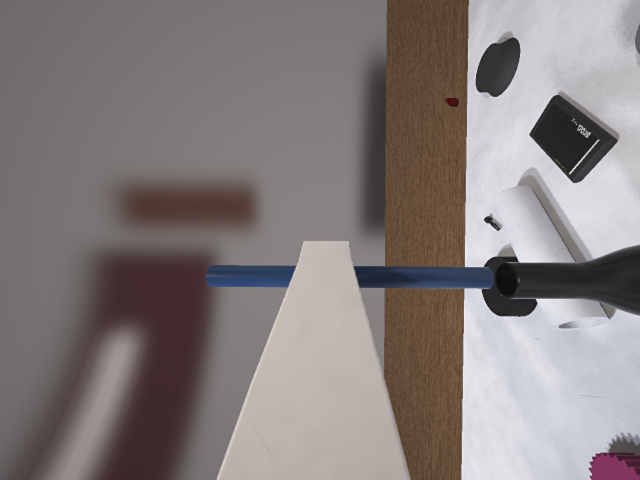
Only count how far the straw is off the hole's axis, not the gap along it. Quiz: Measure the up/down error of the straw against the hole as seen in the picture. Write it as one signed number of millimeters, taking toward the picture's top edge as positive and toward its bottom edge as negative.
+1.1 mm

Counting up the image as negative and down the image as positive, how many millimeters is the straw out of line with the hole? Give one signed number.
-1.1 mm

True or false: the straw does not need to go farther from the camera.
True
